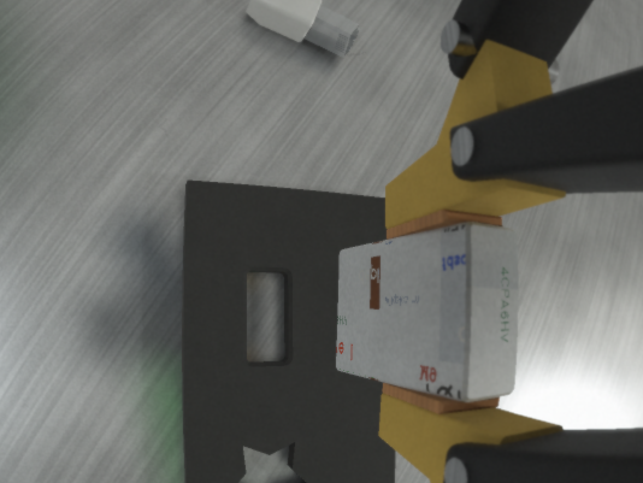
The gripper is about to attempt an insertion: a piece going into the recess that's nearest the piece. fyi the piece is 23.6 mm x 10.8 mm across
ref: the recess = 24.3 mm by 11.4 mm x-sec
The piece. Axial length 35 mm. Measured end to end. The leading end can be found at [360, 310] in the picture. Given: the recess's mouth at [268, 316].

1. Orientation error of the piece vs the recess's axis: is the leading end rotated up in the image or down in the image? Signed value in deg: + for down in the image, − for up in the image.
-3
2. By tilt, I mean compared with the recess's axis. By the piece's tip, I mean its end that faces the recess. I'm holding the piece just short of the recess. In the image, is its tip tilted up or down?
Up
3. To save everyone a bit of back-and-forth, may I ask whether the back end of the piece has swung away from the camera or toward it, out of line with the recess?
Away
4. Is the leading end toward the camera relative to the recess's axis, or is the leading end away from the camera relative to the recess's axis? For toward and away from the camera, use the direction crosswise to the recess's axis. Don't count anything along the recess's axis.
away
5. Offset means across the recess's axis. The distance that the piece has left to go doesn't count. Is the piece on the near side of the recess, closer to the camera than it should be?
No
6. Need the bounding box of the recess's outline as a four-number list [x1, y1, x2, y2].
[247, 269, 289, 363]
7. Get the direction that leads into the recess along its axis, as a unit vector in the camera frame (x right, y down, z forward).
[-0.30, 0.14, 0.94]
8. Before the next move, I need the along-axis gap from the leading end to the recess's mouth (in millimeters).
34.7
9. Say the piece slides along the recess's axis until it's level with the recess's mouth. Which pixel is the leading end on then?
[299, 314]
